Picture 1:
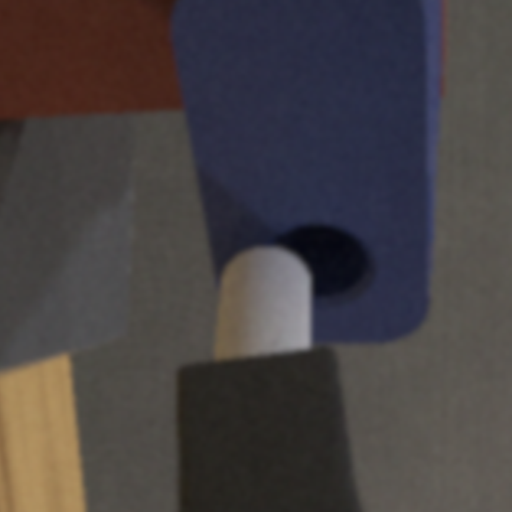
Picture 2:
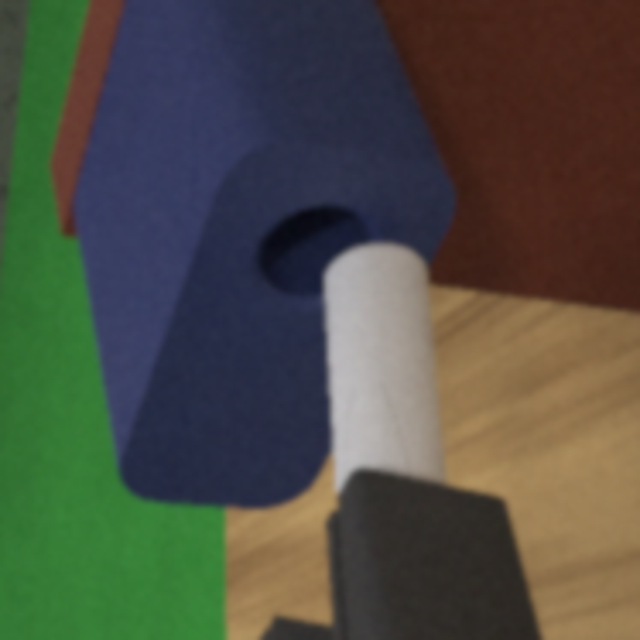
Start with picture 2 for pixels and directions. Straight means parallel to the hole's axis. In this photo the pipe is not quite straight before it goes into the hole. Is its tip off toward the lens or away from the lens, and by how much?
Toward the lens, 6°
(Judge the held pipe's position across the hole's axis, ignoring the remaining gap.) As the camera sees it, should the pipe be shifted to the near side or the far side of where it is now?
the near side
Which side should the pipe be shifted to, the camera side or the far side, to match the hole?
The camera side, 2.8 mm.
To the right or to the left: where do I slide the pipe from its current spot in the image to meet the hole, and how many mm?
To the left, 4.8 mm
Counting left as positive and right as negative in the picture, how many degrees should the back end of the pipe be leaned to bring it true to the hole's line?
-11°
